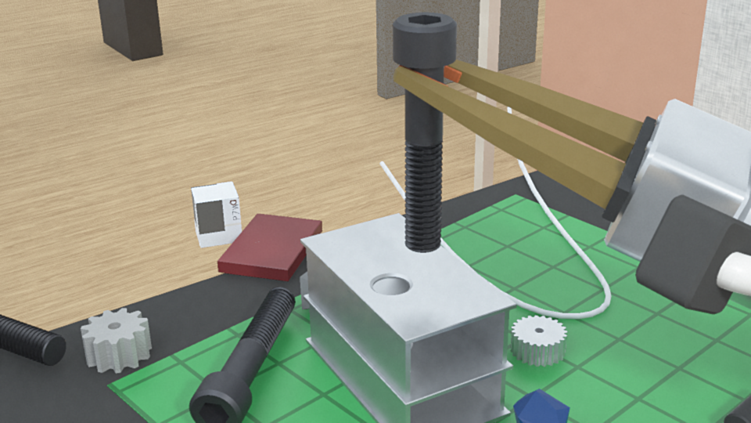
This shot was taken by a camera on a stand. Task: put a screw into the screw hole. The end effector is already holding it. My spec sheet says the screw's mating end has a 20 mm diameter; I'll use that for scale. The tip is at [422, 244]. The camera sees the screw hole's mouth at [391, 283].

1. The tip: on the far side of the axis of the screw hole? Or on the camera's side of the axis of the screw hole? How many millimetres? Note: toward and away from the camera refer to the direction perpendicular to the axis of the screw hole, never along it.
7 mm to the camera's side
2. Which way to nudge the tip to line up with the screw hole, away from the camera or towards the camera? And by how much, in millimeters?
7 mm away
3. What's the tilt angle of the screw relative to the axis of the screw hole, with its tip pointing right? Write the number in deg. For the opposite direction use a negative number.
0.0
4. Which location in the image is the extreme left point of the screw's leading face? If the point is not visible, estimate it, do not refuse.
[406, 244]
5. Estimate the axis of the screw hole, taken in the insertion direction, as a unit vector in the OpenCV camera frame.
[0.01, 0.89, 0.45]
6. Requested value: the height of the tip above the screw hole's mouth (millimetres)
29
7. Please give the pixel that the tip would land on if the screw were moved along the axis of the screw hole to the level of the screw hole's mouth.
[422, 290]
